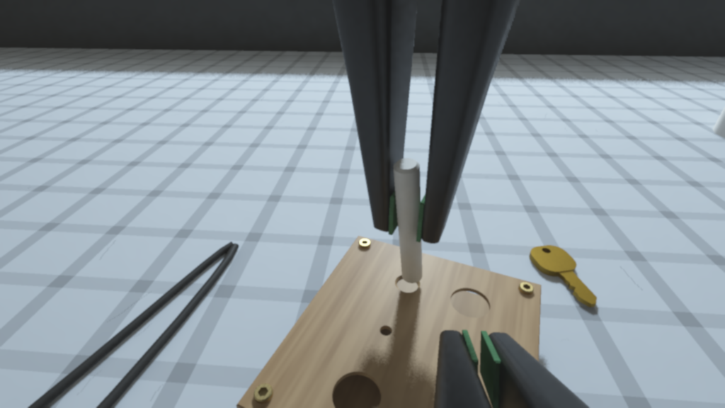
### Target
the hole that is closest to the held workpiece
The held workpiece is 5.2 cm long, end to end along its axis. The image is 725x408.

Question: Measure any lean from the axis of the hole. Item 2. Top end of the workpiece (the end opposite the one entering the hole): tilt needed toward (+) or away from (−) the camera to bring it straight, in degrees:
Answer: -8°
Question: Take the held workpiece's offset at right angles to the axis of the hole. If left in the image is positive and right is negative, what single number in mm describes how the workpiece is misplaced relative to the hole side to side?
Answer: -1.5 mm
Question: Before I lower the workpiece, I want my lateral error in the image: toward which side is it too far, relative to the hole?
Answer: The right.
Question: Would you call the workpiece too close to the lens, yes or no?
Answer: No
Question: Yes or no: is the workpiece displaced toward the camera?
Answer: No
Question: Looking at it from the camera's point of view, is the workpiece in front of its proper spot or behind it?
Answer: behind
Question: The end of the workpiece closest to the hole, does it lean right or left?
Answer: It leans right.
